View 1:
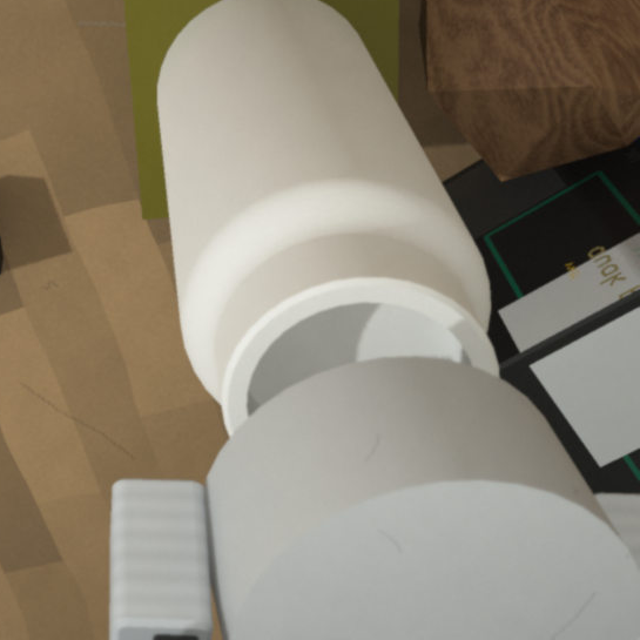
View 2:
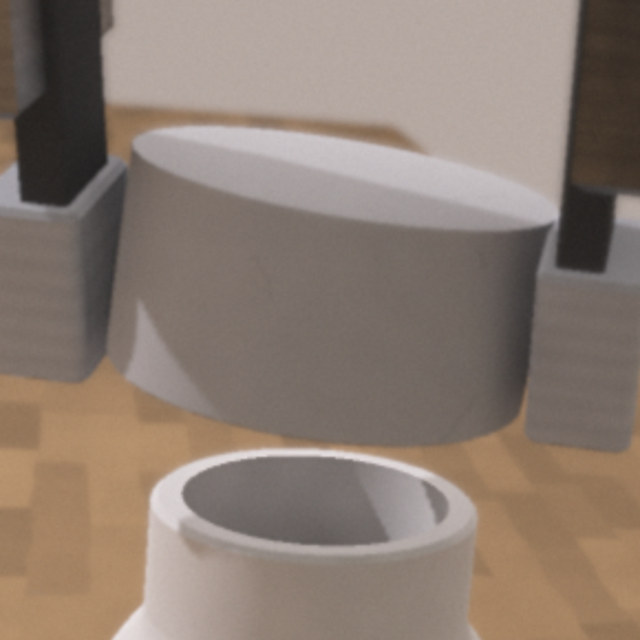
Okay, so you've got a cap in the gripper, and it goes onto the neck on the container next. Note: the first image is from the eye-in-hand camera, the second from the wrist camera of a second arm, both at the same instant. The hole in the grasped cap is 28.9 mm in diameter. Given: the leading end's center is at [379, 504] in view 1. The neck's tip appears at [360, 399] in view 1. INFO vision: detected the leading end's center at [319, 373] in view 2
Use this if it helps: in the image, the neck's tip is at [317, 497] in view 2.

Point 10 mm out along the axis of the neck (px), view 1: [380, 462]
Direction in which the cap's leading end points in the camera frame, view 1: [-0.03, -0.45, 0.89]
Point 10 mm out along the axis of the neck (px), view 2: [326, 383]
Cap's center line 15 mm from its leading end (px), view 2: [347, 193]
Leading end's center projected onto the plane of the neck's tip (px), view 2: [307, 510]
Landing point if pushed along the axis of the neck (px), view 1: [356, 428]

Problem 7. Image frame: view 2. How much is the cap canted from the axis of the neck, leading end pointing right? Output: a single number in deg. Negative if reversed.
-4.1

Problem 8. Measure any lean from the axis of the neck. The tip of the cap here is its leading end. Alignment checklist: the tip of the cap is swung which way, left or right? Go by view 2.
left

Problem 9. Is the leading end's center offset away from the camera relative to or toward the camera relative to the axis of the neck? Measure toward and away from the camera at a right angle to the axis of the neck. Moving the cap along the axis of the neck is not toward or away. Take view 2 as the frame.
Toward

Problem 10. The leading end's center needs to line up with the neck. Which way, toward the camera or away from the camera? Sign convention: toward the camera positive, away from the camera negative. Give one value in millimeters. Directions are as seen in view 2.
-3

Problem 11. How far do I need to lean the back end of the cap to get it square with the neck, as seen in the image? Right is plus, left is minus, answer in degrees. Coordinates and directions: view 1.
-3.8°

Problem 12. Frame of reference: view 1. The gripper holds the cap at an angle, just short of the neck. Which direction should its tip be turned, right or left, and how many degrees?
Right, 3.8 degrees
